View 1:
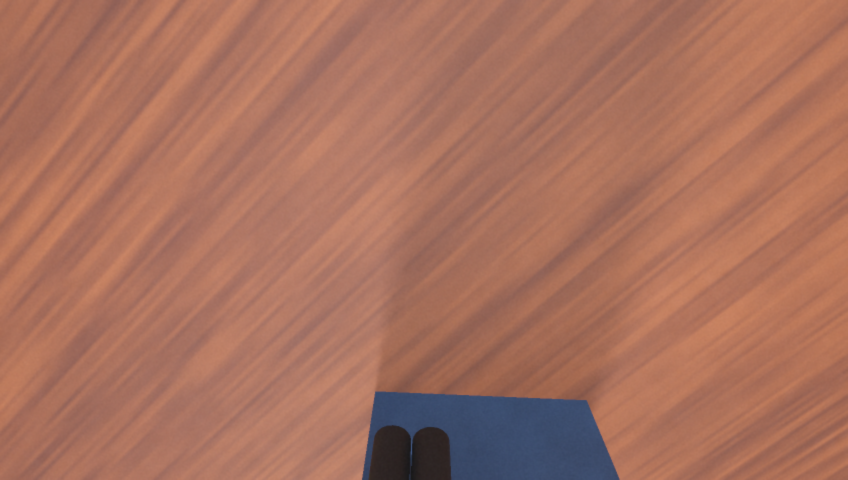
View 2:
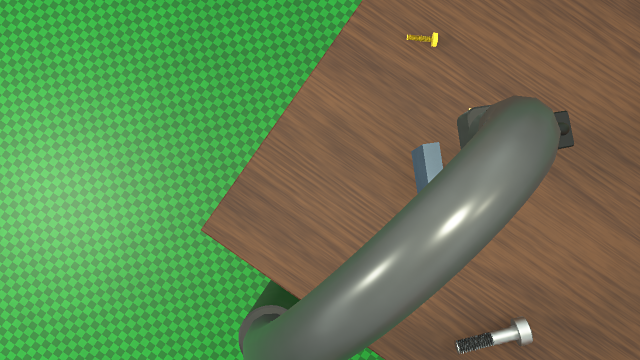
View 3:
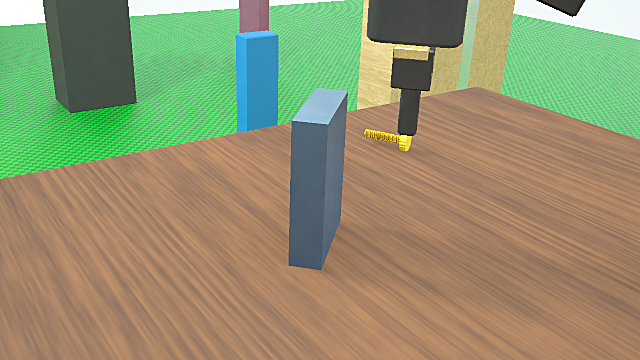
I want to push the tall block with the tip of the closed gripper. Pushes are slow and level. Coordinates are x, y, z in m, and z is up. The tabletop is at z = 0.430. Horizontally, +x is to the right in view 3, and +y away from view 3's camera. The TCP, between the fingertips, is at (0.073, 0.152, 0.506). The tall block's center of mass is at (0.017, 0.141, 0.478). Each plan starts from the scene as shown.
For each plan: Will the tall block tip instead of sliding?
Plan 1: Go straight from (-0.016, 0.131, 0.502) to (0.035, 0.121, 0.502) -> Yes
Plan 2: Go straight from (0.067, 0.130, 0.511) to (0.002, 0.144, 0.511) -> Yes
